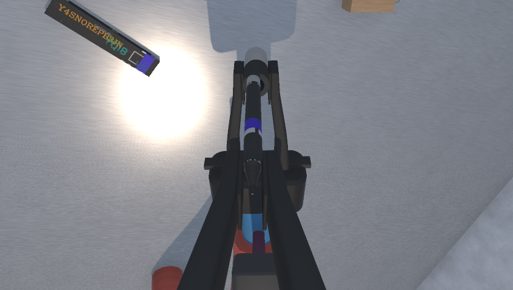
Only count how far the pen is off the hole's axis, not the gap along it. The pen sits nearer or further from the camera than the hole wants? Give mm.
Nearer, 4.1 mm.
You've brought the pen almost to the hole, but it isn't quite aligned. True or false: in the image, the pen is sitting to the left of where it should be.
True
